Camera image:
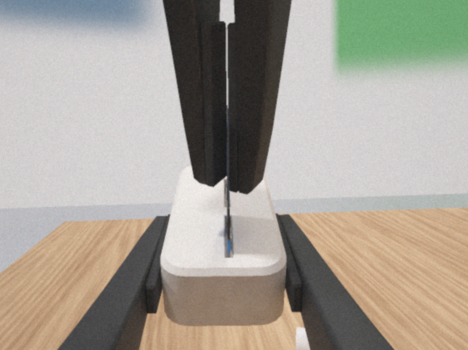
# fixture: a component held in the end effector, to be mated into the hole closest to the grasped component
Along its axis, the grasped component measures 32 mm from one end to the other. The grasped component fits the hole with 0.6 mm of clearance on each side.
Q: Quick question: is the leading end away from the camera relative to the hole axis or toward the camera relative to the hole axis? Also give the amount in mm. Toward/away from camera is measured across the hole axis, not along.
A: Away, 0.5 mm
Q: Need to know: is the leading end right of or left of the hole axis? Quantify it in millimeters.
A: 0.0 mm
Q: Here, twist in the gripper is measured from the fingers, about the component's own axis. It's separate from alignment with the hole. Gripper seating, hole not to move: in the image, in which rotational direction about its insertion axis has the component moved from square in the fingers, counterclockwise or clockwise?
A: Counterclockwise
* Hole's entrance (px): [228, 234]
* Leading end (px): [228, 232]
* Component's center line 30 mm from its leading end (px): [227, 124]
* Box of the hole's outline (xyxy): [224, 214, 232, 257]
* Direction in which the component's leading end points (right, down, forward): [0.01, 0.94, 0.33]
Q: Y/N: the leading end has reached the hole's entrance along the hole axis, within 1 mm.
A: Yes
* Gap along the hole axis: 0.2 mm
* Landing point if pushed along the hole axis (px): [228, 233]
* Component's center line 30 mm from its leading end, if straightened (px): [227, 124]
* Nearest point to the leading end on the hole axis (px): [228, 233]
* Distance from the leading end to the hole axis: 0.5 mm
